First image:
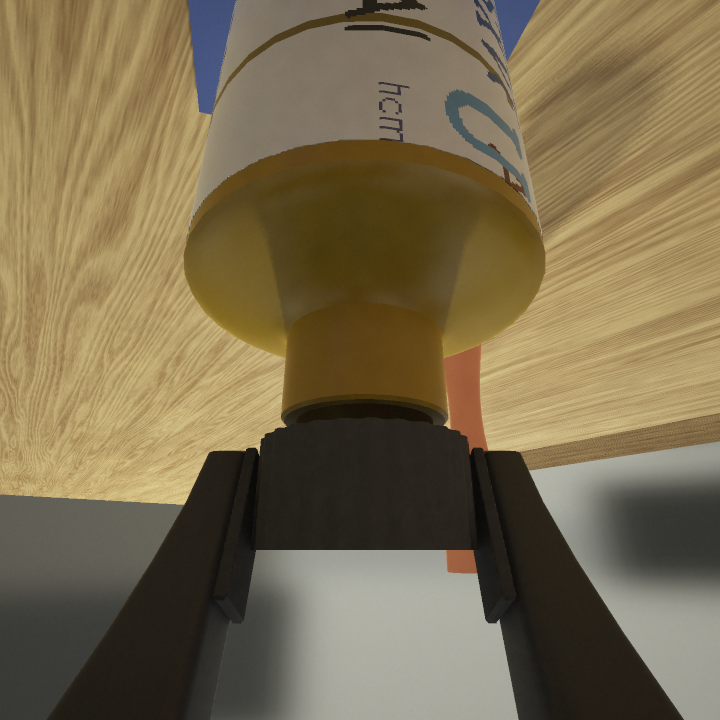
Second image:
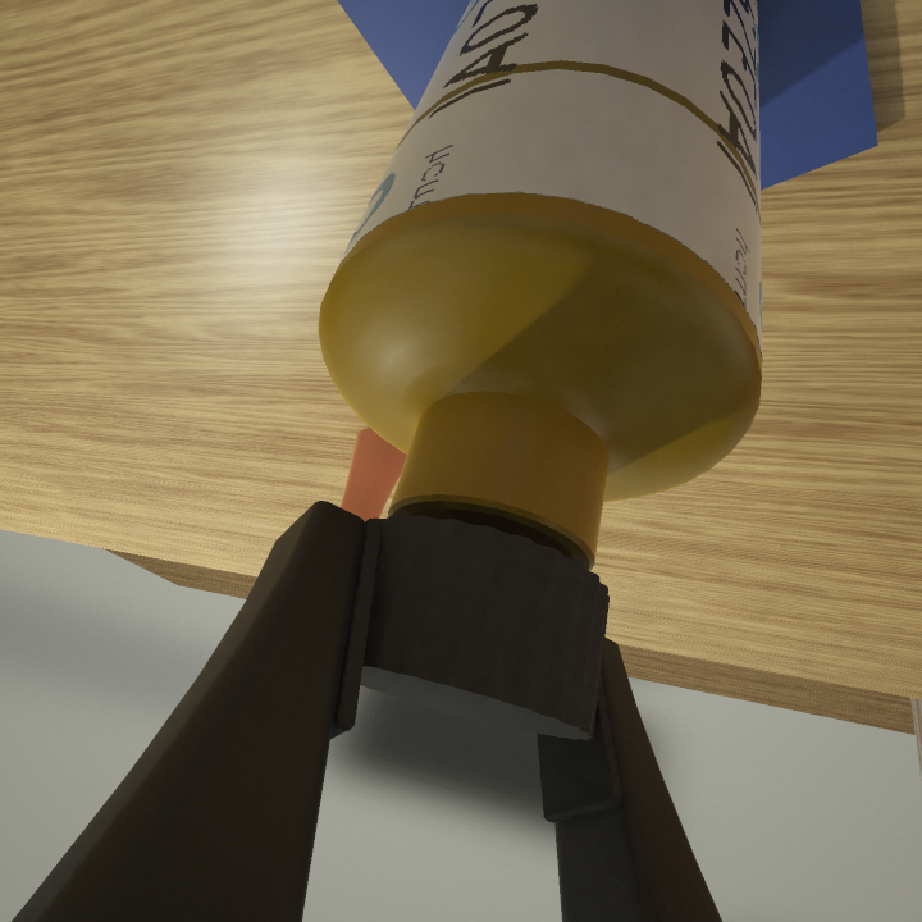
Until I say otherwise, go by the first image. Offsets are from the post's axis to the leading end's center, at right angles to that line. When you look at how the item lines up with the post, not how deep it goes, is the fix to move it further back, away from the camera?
No
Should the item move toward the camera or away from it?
toward
